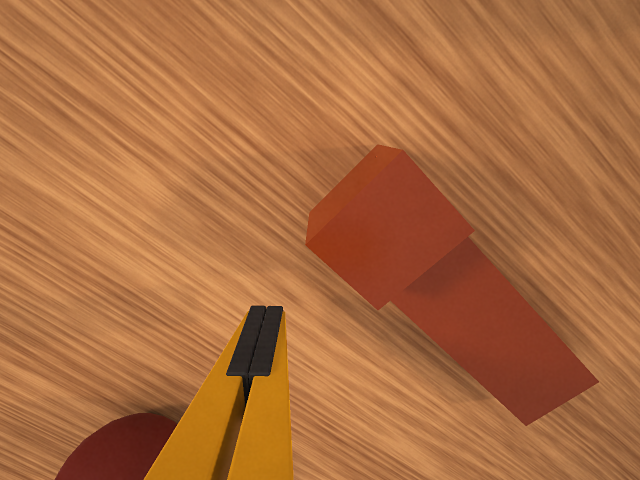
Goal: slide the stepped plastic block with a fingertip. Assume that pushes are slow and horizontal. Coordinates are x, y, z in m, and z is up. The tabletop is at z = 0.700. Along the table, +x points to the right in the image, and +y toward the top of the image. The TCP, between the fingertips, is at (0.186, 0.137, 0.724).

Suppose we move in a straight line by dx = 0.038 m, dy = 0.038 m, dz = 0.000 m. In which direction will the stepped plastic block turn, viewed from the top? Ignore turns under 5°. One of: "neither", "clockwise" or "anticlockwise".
clockwise

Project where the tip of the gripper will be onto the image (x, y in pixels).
(371, 235)
